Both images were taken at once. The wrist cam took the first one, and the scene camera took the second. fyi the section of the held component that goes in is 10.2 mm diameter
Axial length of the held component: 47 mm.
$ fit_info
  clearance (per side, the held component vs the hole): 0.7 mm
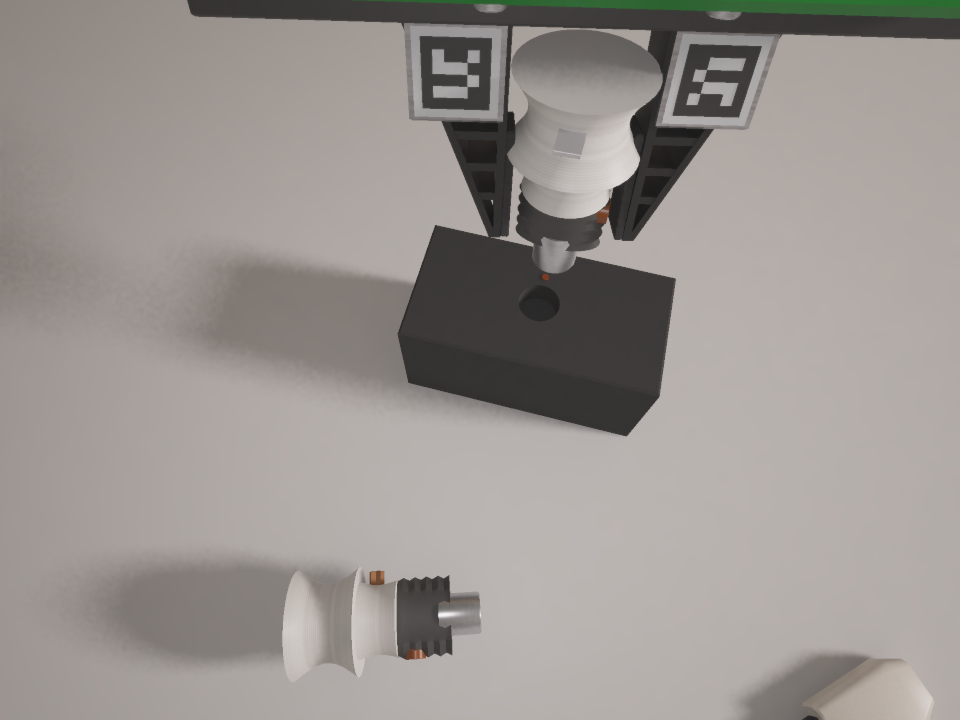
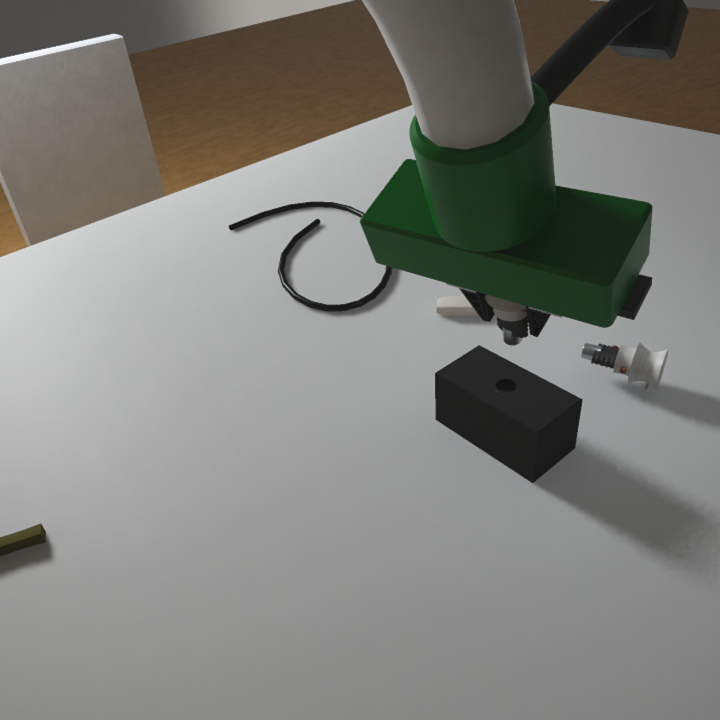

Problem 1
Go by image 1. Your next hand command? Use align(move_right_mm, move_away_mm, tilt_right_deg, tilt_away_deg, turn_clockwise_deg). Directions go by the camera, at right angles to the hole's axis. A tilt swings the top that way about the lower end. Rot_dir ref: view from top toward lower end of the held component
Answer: align(-0.9, 4.0, 2, -10, 0)
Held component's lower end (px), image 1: [553, 258]
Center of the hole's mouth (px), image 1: [539, 303]
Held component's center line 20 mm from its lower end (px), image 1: [564, 192]
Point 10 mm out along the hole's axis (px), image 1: [543, 284]
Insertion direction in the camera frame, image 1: [-0.02, 0.41, 0.91]
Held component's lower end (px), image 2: [512, 339]
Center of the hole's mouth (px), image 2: [506, 385]
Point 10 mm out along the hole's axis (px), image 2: [507, 371]
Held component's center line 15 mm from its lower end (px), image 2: [512, 318]
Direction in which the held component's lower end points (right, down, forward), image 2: [0.18, 0.70, 0.69]
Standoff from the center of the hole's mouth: 29 mm
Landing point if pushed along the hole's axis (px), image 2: [509, 381]
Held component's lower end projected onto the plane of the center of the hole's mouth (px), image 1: [539, 315]
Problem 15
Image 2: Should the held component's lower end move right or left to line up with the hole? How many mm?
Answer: 2 mm left
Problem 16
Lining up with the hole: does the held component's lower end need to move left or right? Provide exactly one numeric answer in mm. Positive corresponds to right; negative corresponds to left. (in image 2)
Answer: -2
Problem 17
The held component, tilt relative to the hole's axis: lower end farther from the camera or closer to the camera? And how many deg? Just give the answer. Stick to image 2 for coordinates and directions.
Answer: 9° farther
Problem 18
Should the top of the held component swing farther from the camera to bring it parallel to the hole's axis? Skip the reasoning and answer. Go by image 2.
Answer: Yes
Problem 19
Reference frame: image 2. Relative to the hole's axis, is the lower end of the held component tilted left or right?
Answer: Right
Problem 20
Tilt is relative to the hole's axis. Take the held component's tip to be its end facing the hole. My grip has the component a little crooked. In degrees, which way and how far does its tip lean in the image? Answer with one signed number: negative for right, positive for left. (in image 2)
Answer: -4°
